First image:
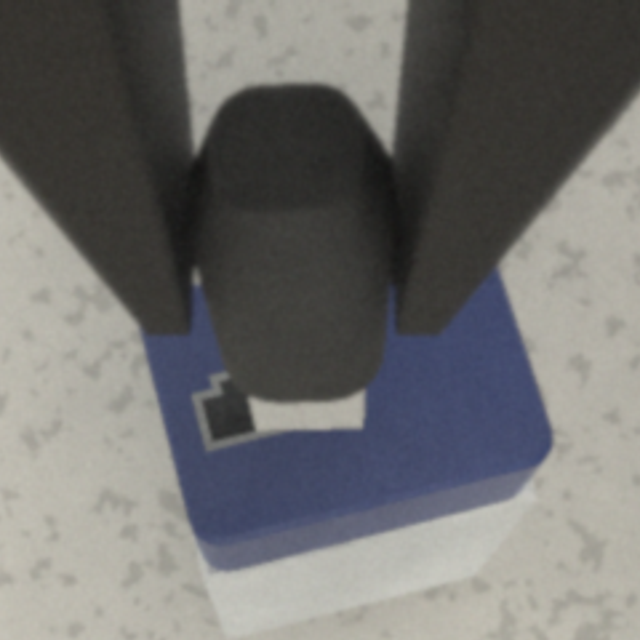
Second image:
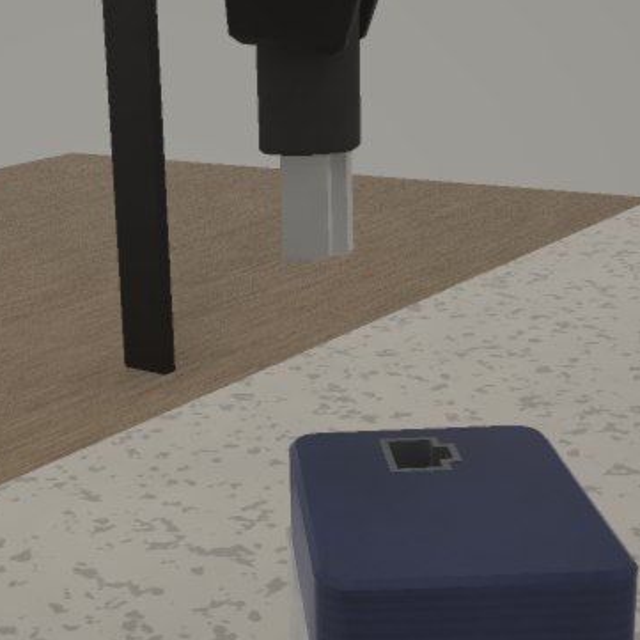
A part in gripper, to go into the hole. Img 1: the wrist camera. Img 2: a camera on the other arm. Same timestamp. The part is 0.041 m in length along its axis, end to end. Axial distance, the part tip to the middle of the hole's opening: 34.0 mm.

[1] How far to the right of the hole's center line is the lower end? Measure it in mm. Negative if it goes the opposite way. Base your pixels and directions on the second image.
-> -14.8
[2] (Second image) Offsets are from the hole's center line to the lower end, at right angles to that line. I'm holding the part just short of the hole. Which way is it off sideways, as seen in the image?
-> Left.
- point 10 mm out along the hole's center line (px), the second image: (414, 393)
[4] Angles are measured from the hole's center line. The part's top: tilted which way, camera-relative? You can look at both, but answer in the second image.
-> Away from the camera.
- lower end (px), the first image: (309, 401)
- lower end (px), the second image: (313, 253)
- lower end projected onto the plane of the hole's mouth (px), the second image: (317, 470)
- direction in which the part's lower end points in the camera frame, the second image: [0.05, 0.97, 0.23]
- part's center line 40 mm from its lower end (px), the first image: (286, 157)
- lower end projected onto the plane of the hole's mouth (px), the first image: (305, 499)
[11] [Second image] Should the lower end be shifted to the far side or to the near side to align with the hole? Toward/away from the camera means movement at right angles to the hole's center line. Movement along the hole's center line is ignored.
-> far side
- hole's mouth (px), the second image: (414, 454)
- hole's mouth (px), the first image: (245, 411)
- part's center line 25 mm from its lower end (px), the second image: (308, 79)
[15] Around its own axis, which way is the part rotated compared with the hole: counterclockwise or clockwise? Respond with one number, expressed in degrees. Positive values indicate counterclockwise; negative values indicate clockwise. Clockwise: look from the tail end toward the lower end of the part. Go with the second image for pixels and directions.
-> -15
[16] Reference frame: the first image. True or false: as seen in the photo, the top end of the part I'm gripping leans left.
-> True
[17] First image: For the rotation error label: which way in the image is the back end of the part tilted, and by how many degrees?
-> Left, 3°
